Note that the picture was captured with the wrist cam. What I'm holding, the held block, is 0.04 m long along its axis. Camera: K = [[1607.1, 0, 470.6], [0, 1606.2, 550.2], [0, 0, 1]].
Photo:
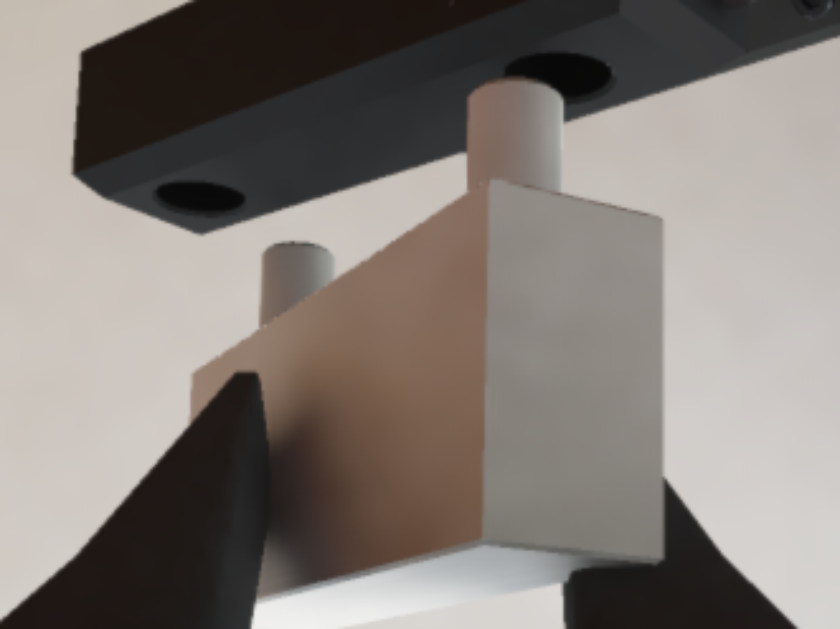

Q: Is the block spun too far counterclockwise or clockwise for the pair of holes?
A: Counterclockwise
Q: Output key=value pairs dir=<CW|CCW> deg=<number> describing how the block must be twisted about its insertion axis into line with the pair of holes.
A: dir=CW deg=21
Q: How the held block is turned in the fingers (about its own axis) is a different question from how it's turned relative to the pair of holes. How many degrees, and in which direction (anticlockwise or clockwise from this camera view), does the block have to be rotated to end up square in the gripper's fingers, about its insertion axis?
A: 30°, anticlockwise
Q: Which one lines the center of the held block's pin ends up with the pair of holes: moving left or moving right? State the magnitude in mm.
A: Left, 3 mm
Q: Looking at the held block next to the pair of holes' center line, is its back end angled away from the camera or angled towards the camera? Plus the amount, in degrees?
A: Away, 1°
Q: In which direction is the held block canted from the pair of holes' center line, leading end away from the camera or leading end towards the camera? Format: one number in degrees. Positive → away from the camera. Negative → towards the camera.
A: -1
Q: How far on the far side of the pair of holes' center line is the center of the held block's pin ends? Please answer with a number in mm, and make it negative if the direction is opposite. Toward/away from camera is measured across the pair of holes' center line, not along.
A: 4
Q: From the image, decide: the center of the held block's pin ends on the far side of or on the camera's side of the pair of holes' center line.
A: Far side
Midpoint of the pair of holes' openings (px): [362, 145]
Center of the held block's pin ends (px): [393, 183]
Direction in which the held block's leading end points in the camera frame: [0.02, -0.99, 0.15]
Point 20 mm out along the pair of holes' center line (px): [353, 350]
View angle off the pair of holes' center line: 67°
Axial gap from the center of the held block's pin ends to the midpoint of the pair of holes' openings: 2 mm
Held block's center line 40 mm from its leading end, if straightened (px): [377, 596]
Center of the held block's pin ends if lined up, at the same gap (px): [361, 167]
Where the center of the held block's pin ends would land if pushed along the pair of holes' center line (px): [394, 162]
